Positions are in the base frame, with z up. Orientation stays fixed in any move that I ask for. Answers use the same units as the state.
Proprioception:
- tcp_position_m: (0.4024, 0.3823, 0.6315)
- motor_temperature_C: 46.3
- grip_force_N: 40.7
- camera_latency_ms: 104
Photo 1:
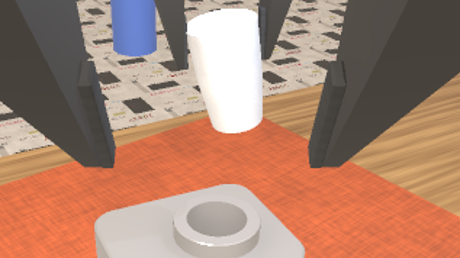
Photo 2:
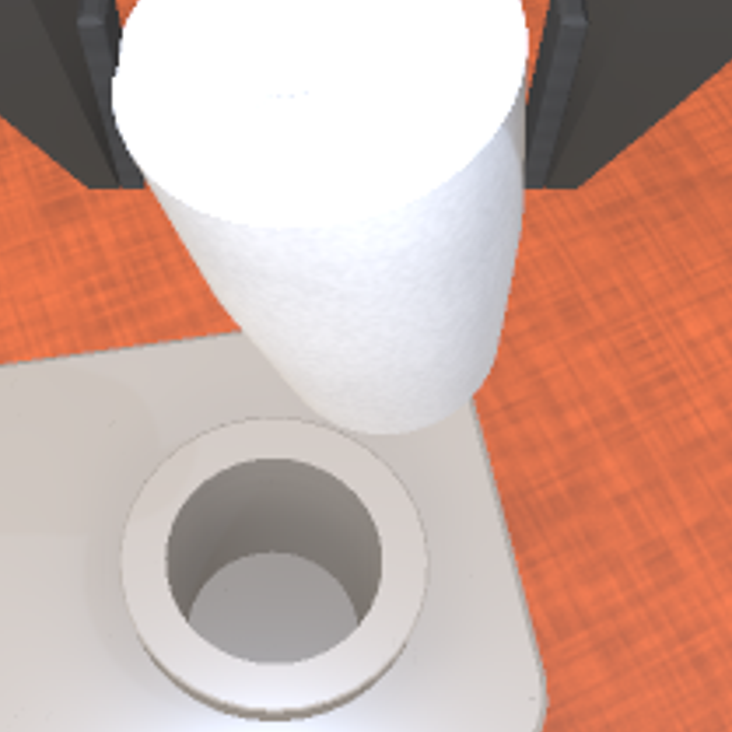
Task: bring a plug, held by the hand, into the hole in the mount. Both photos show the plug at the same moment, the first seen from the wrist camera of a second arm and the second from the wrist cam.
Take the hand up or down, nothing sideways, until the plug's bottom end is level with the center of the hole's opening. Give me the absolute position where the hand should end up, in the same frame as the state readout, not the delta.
(0.4024, 0.3823, 0.5870)
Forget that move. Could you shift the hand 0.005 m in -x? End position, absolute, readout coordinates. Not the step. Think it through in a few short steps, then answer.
Now at (0.4024, 0.3823, 0.6315)
Move by (-0.0050, 0.0000, 0.0000)
x: 0.4024 - 0.0050 = 0.3974
y: 0.3823 + 0.0000 = 0.3823
z: 0.6315 + 0.0000 = 0.6315
=> (0.3974, 0.3823, 0.6315)
